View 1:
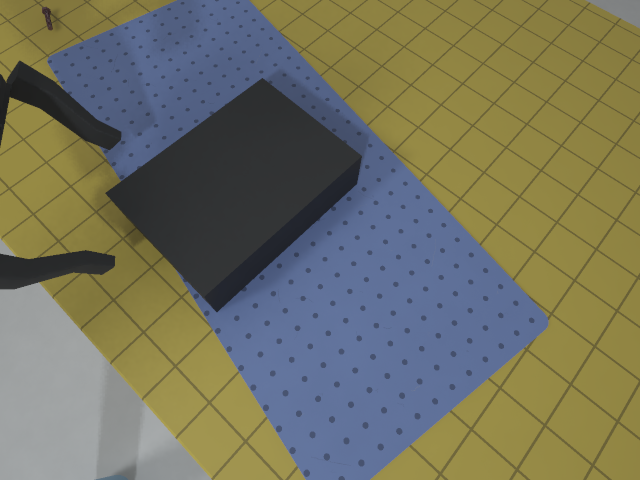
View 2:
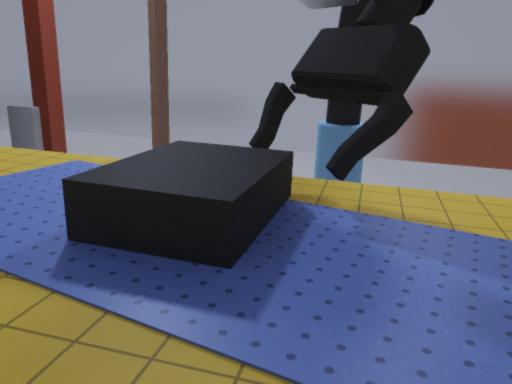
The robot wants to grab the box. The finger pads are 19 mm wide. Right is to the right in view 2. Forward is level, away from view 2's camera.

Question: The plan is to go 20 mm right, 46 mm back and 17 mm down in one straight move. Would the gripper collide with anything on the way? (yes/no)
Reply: yes
